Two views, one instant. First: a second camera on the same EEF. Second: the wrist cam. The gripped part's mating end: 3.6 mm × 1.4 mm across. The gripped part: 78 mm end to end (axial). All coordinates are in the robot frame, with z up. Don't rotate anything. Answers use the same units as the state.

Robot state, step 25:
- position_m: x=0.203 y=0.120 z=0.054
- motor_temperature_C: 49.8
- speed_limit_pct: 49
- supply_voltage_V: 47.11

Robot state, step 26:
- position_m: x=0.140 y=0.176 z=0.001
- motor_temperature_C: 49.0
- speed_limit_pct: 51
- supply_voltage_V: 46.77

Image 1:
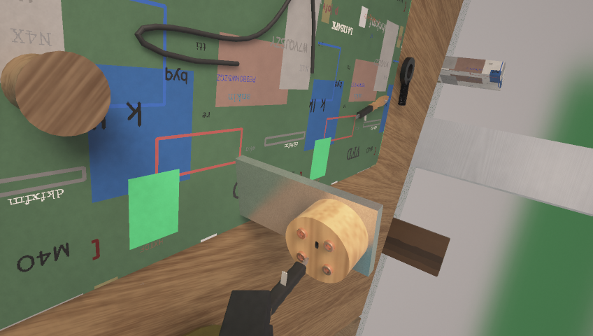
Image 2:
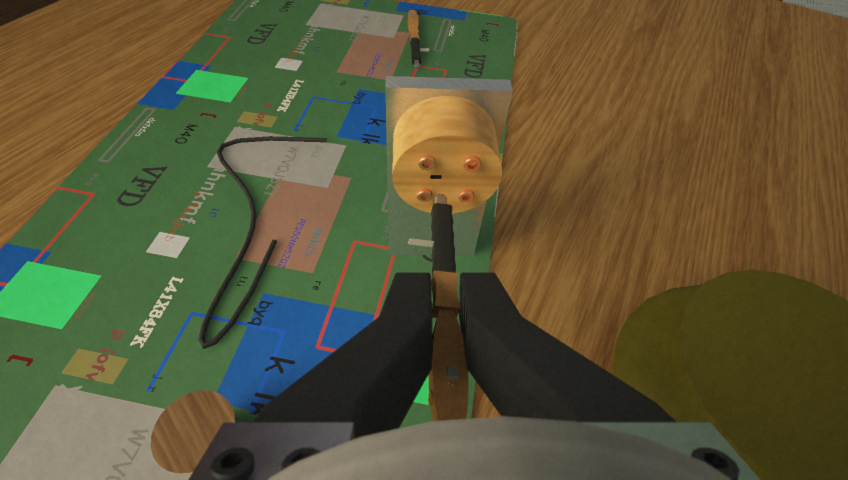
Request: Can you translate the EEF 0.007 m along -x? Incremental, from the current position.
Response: x=-0.007 y=0.000 z=0.000
